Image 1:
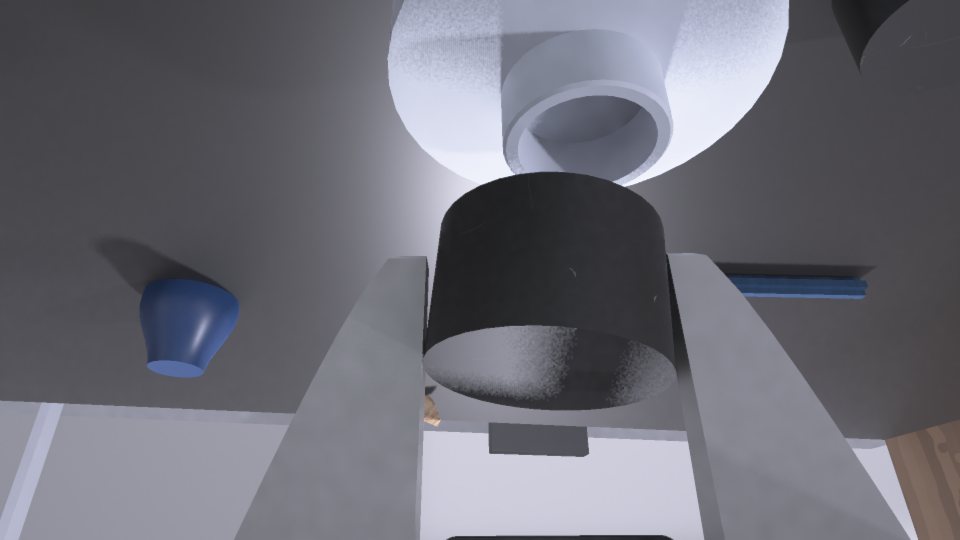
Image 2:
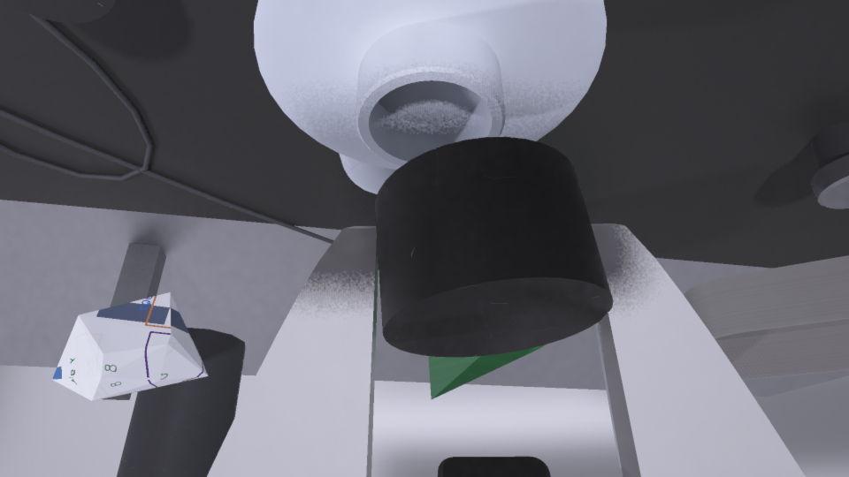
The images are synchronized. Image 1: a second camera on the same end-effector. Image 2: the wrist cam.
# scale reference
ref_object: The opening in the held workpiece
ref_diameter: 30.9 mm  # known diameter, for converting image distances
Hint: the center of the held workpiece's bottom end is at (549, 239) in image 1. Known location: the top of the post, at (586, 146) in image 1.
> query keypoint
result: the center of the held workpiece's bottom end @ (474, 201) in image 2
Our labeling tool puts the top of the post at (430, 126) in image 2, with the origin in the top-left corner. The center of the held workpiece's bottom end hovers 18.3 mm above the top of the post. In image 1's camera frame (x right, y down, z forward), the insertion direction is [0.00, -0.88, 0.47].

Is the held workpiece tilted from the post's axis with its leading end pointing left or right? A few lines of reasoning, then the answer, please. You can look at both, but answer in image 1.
Leading end at (549, 239)
20 mm back along its center line: (545, 355)
If it were straight, that would be at (558, 356)
The difference has a component of 12.0 px left
At about 6.89 px/mm, that's 12.0 / 6.89 = 1.7 mm
Its tail end leans asin(1.7 / 20) = 5° that way, so its leading end points right
=> Right
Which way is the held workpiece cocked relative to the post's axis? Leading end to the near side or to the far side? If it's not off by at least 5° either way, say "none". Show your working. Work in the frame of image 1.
If it were straight, the held workpiece would be seen about 59° from end-on
It's seen about 58° from end-on
Its tail end leans 59 - 58 = 1° to the near side, so its leading end points to the far side
=> none
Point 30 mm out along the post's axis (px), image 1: (605, 301)
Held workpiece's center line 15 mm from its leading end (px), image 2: (487, 278)
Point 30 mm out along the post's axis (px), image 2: (432, 263)
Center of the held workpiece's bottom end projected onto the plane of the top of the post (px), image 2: (469, 121)
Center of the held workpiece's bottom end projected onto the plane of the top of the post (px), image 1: (542, 151)
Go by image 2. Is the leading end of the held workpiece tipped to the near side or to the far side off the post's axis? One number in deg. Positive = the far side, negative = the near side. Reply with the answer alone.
-1
